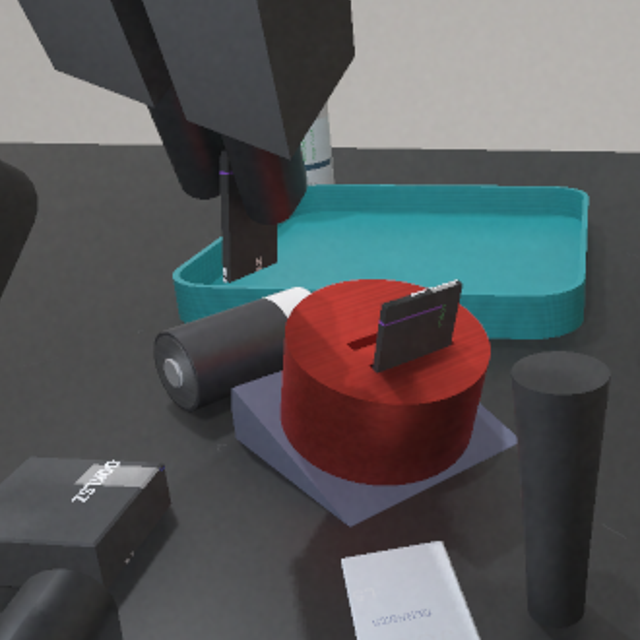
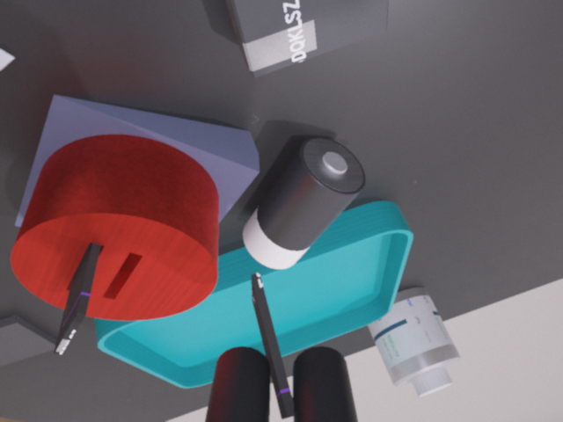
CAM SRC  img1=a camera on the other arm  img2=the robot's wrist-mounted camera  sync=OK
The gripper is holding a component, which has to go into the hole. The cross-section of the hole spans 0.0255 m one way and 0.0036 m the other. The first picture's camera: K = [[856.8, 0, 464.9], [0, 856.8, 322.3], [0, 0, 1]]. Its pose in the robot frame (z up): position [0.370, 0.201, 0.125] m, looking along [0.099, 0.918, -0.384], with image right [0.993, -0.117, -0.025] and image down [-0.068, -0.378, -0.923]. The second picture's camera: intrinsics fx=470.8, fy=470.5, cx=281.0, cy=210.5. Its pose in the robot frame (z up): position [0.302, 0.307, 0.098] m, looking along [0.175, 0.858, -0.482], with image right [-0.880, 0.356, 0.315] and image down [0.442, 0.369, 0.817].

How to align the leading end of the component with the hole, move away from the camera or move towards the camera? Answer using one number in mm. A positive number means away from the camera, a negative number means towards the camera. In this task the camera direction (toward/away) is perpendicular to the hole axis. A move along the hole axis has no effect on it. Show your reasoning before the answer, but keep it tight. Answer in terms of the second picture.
The second picture: leading end at (255, 287), hole at (121, 277)
The first picture: leading end at (251, 272), hole at (390, 333)
Let g be the gap along the axis, d the offset away from the second picture's camera, and s the offset to the right in the second picture
s ≈ 35.3 mm
In the second picture it looks -1.5 mm out along the axis: 0.85 g + 0.51 d - 0.08 s = -1.5
In the first picture it looks -37.6 mm across the axis (right is positive): 0.47 d - 0.88 s = -37.6
Solving: g = 9.9 mm, d = -13.9 mm
Final answer: 13.9
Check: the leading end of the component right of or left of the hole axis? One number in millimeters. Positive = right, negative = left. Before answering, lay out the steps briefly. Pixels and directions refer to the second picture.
Leading end at (255, 287), hole at (121, 277)
Gap along the axis ≈ 9.8 mm
Pushed straight in, it lands at (254, 255)
Its miss has a component of 130.6 px right
Scale that way ≈ 3.7 px/mm
Offset = 130.6 / 3.7 = 35.3 mm
Final answer: 35.3
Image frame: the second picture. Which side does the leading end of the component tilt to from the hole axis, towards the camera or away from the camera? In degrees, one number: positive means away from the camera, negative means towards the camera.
-13
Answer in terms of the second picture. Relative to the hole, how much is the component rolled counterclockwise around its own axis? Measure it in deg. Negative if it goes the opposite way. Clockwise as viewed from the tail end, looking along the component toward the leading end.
31
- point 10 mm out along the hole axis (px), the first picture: (394, 302)
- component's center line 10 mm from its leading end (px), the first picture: (250, 234)
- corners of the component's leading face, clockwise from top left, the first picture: (223, 282), (270, 262), (277, 263), (230, 283)
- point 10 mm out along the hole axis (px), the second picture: (116, 309)
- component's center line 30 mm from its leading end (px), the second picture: (286, 408)
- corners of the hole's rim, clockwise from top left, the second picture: (129, 252), (143, 255), (114, 299), (102, 297)
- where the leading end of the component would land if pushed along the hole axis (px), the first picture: (250, 303)
